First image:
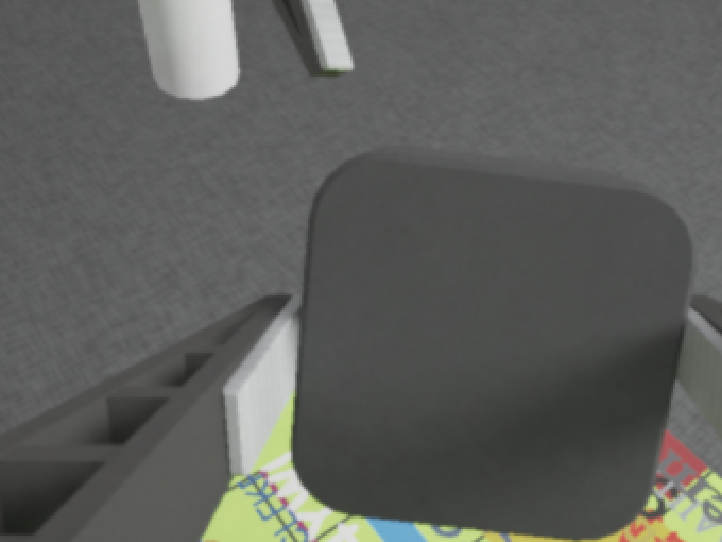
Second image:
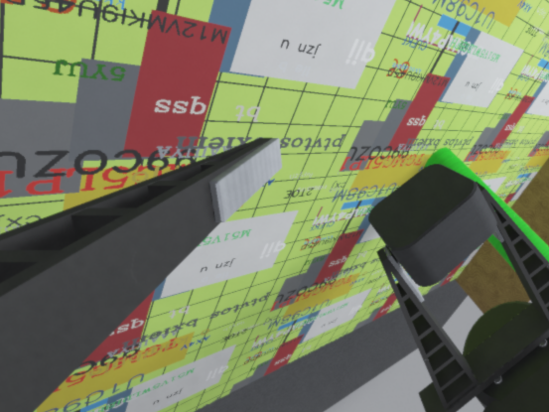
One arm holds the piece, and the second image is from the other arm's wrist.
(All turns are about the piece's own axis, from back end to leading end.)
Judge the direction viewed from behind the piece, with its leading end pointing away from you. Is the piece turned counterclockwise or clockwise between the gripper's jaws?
Clockwise

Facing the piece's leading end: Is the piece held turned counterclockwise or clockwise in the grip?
Counterclockwise

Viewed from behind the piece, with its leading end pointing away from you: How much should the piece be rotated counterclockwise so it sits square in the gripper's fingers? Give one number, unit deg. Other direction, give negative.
7.0
